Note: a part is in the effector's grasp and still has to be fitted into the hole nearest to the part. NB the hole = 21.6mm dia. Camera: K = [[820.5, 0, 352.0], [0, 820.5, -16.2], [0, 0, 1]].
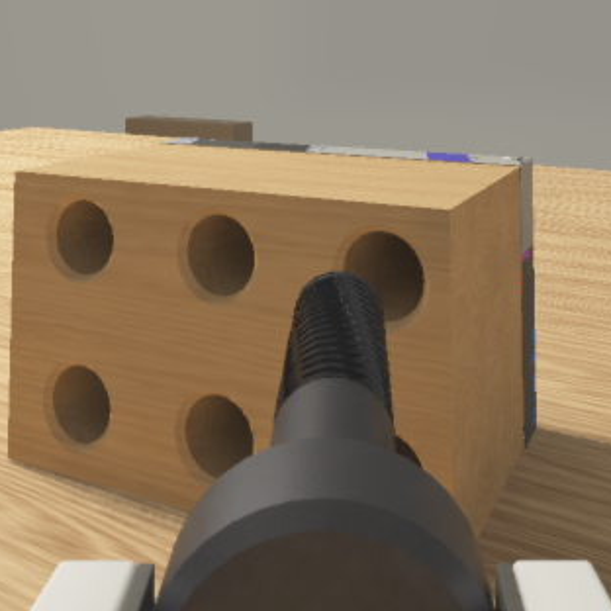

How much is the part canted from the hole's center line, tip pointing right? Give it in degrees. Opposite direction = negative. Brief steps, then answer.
Tip at (338, 314)
50 mm back along its center line: (333, 442)
If it were straight, that would be at (205, 408)
The difference has a component of 115.5 px right
At about 5.55 px/mm, that's 115.5 / 5.55 = 20.8 mm
Its back end leans asin(20.8 / 50) = 25° that way, so its tip points left
=> -25
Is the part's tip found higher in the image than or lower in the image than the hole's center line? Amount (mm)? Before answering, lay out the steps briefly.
Tip at (338, 314), hole at (379, 278)
Gap along the axis ≈ 22.0 mm
Pushed straight in, it lands at (377, 286)
Its miss has a component of 8.8 px down in the image
Scale that way ≈ 4.21 px/mm
Offset = 8.8 / 4.21 = 2.1 mm
=> lower, 2.1 mm
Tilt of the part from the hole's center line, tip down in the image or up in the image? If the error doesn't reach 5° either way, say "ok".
ok
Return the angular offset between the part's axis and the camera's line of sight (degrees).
22°
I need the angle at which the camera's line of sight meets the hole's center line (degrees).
28°
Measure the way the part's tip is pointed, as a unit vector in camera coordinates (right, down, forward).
[0.00, 0.00, 1.00]
